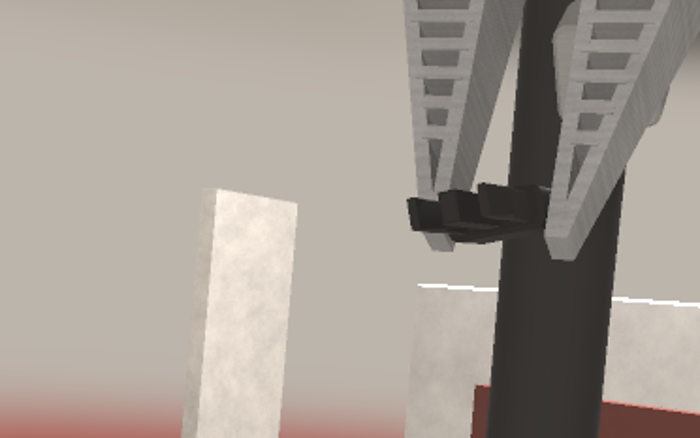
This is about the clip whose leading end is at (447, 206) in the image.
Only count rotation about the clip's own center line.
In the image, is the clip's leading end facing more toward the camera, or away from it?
toward
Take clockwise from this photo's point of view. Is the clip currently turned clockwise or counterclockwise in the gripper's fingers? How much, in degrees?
counterclockwise, 14°
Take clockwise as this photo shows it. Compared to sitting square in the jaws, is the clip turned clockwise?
no
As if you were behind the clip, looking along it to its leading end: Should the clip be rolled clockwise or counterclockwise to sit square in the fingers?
counterclockwise
